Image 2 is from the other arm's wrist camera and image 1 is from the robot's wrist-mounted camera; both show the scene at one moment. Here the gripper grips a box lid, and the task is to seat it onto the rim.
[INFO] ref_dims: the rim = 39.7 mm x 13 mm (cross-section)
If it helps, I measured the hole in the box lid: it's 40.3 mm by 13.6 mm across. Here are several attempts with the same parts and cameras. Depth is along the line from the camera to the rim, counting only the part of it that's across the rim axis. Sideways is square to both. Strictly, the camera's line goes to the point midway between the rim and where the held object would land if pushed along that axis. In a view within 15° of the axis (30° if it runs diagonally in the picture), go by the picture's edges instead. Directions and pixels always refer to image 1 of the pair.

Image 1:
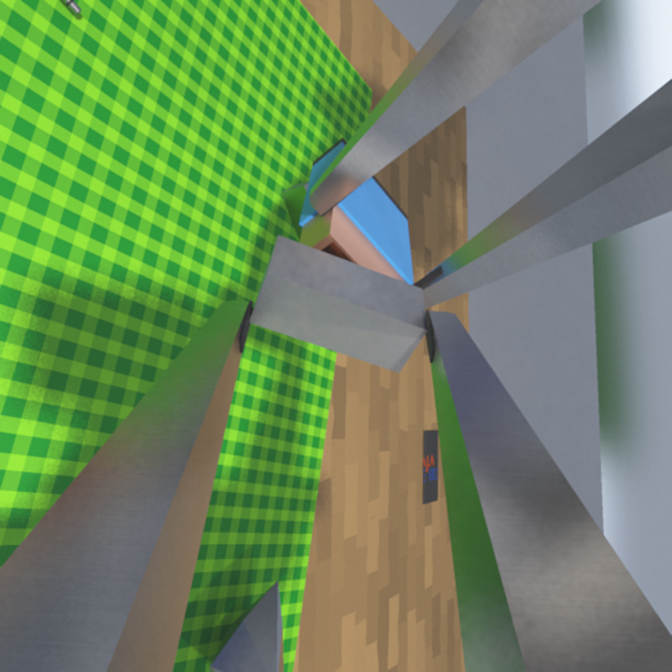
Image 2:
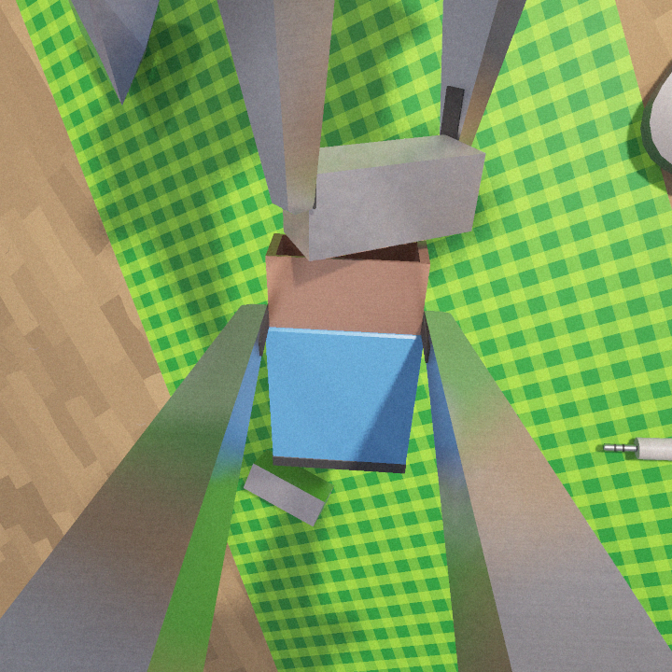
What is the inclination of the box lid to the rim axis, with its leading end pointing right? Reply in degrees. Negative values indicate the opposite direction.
0

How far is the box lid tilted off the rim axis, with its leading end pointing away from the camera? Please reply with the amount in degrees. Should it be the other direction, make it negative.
0

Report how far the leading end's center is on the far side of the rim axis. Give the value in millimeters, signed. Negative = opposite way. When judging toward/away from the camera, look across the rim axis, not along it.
-5.5

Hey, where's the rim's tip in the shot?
x=356, y=292

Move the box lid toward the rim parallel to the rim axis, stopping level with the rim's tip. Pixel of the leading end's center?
x=342, y=276

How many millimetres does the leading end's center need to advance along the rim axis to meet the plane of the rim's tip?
4.6 mm

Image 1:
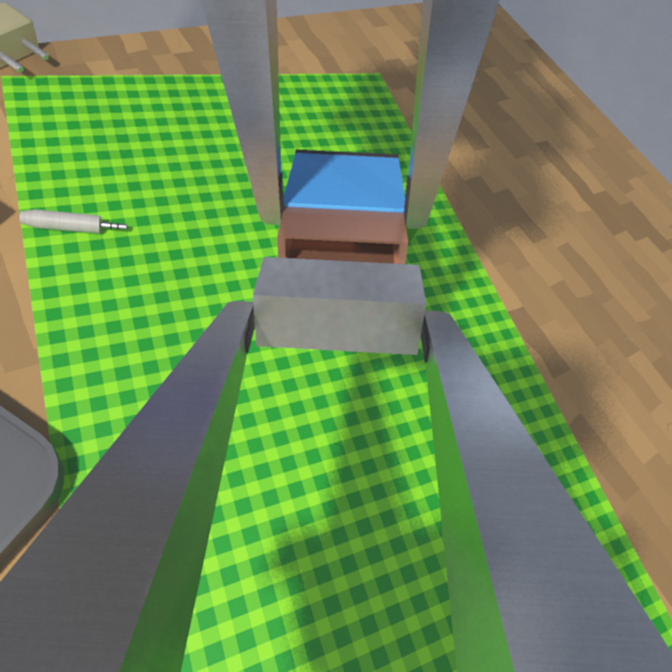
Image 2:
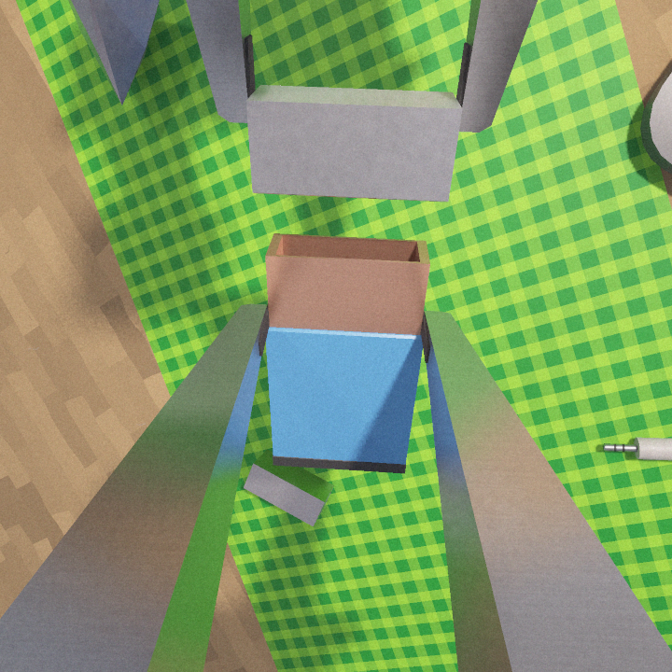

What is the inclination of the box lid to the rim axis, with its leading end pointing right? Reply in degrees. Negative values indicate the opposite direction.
0

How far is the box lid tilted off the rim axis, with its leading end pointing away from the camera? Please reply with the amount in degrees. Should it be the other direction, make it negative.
0

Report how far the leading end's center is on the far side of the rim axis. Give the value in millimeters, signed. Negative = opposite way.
0.0

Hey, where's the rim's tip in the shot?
x=341, y=257

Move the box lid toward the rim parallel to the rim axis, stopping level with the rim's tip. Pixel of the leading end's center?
x=341, y=257

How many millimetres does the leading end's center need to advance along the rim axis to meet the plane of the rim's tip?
16.0 mm

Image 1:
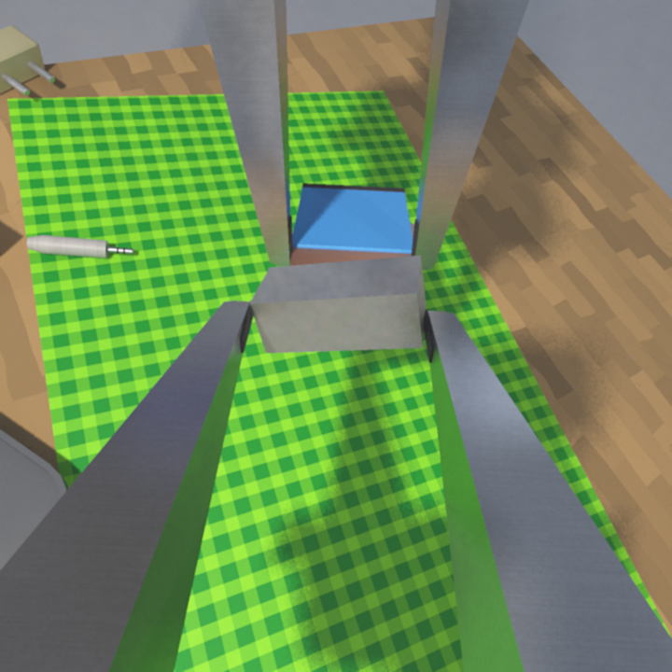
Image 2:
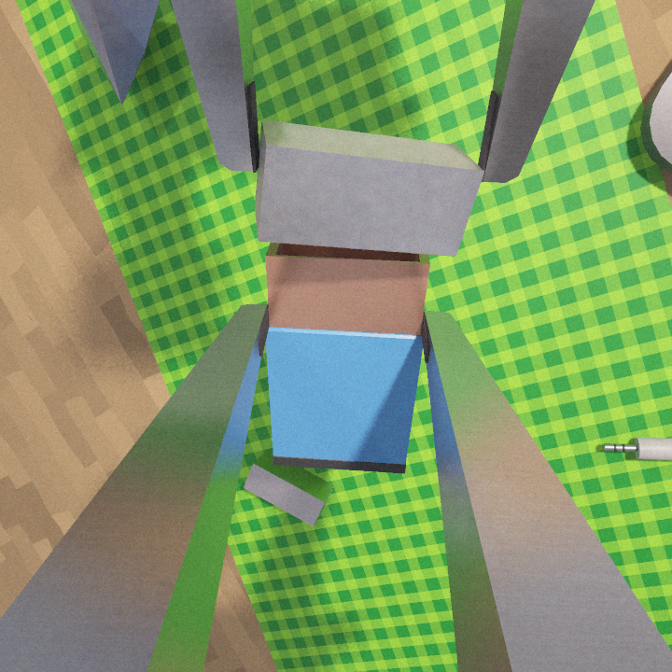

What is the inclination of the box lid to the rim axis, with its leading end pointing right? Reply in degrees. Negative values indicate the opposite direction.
8

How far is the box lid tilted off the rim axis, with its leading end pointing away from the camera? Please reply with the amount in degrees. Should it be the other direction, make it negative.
0

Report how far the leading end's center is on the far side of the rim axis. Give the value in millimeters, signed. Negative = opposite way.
-11.6

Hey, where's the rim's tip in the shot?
x=350, y=301

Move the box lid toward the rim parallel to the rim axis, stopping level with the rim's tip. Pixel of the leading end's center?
x=348, y=269

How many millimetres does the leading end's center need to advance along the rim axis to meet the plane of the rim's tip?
9.5 mm

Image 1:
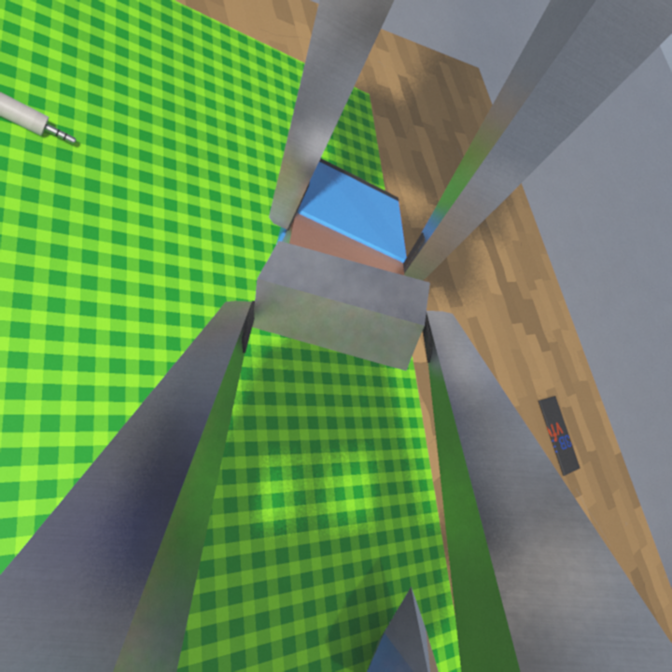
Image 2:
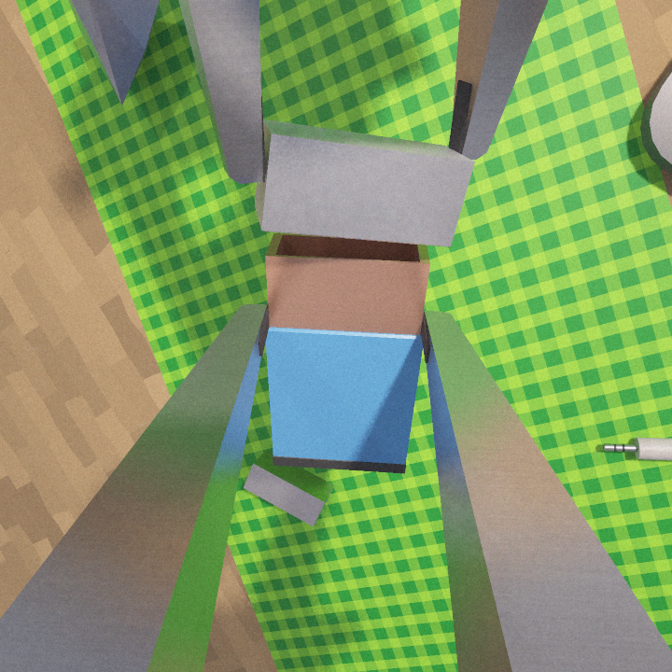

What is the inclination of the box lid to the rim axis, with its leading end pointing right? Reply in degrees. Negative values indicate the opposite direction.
10

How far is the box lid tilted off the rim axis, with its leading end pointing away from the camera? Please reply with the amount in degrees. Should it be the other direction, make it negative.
-3

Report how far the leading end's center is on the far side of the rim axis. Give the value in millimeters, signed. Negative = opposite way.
-6.5

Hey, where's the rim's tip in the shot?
x=340, y=287

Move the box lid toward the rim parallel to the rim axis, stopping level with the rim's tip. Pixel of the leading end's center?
x=348, y=268

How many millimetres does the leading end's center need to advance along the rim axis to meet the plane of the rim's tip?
8.6 mm

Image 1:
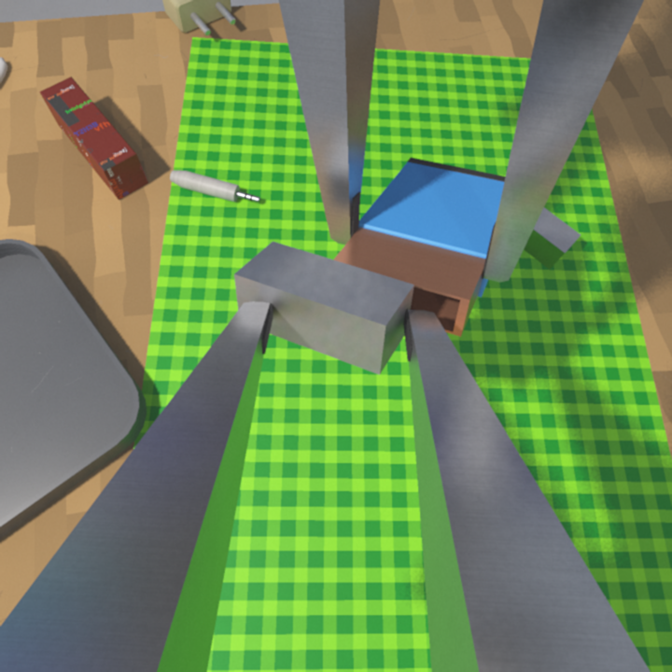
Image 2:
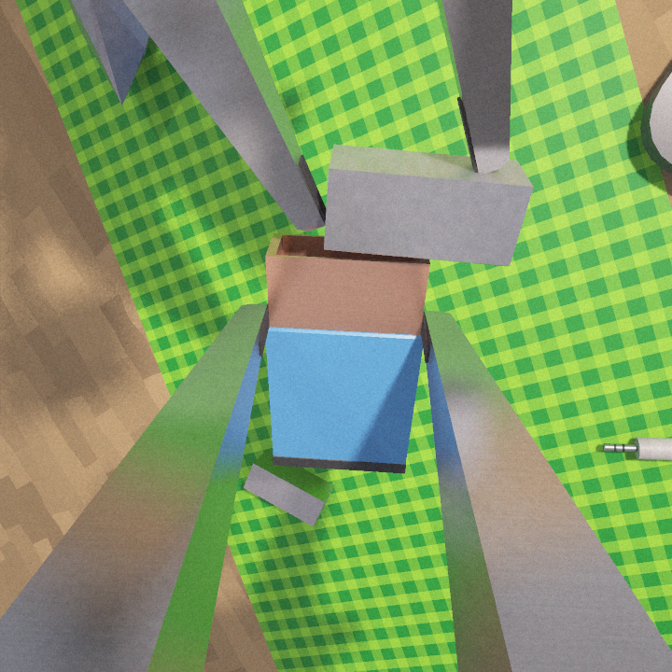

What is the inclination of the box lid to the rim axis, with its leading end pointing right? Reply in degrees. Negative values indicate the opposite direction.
3

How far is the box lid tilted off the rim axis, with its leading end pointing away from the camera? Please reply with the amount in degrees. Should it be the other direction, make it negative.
0

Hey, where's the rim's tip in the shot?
x=395, y=298

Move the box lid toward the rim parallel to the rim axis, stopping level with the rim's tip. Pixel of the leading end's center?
x=343, y=280

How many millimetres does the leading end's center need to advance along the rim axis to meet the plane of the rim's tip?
2.9 mm
